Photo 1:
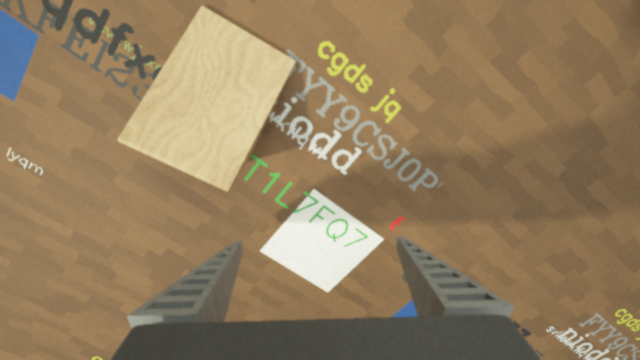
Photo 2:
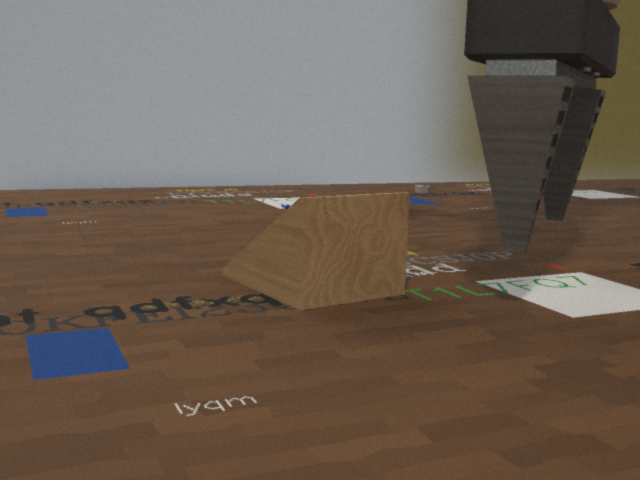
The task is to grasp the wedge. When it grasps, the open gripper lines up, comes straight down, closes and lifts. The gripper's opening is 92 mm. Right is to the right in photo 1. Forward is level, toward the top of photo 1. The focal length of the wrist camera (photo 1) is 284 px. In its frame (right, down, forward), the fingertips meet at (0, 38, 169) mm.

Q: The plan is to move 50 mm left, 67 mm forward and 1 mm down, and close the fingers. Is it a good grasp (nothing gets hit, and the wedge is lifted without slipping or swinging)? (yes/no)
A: yes
